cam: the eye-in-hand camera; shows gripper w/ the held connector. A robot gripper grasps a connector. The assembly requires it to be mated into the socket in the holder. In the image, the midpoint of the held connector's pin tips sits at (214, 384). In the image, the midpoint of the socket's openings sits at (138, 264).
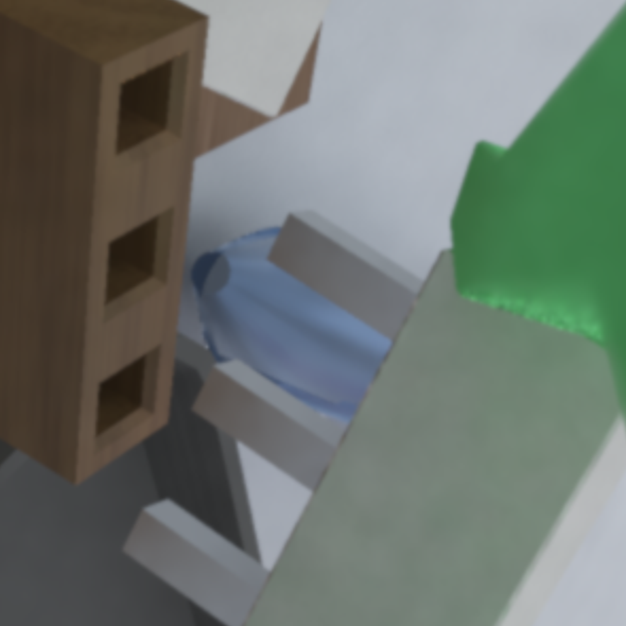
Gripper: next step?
Swing the connector's tail end 4° up in the image and 7° towards the camera, pivoting on its leading end. Roll it 23° counterclockwise, as seen from its tail end. Shift the connector 4.6 mm up in the image and 3.7 mm towards the camera. Then guide it straight in.
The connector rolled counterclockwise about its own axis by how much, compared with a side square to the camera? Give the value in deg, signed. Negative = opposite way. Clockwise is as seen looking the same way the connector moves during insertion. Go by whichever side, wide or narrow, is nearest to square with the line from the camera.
22
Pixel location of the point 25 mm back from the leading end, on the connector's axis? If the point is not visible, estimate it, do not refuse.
(511, 584)
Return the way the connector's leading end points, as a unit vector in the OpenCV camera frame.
[-0.81, -0.54, 0.24]
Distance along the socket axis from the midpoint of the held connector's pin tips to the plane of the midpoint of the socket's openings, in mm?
7.8 mm
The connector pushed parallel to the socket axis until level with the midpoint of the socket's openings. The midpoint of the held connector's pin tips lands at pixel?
(129, 334)
